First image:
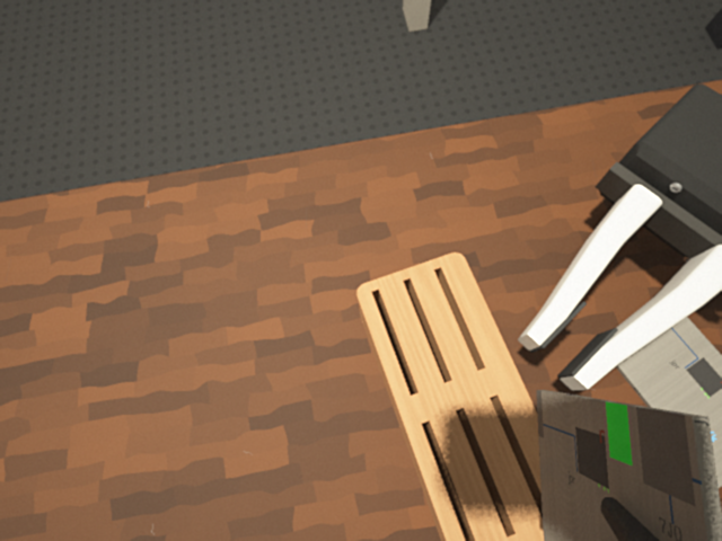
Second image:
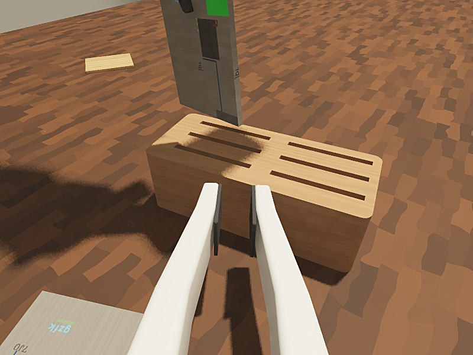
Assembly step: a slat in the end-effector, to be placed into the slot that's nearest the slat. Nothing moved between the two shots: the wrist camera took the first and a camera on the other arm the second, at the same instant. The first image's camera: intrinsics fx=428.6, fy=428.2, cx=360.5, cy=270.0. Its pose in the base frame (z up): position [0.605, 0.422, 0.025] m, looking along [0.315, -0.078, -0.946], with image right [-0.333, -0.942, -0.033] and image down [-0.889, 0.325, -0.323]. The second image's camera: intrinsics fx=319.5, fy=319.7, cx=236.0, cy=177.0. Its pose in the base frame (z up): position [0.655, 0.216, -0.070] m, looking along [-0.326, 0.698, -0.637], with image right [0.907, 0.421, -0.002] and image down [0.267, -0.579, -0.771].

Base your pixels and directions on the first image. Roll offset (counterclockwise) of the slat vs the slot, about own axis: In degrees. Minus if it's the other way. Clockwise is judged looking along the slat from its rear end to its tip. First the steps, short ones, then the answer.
Across its tip, its midline runs from x=540, y=389 to x=548, y=540
Matched to the slot, that would run from x=515, y=393 to x=574, y=535
So it's rolled about 22° clockwise
So: -22
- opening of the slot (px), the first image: x=519, y=455
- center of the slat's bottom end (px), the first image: x=544, y=462
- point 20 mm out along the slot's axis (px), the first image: x=534, y=459
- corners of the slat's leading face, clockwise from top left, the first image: x=536, y=389, x=544, y=390, x=552, y=540, x=543, y=539
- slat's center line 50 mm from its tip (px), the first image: x=611, y=502
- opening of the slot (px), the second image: x=211, y=155
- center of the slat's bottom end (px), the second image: x=208, y=113
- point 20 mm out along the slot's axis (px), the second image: x=209, y=129
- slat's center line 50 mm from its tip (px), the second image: x=195, y=22
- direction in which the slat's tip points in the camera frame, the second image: [0.08, 0.82, 0.57]
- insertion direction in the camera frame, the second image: [0.00, 0.77, 0.64]
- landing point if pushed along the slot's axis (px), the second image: x=211, y=155
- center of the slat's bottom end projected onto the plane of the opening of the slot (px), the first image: x=519, y=455
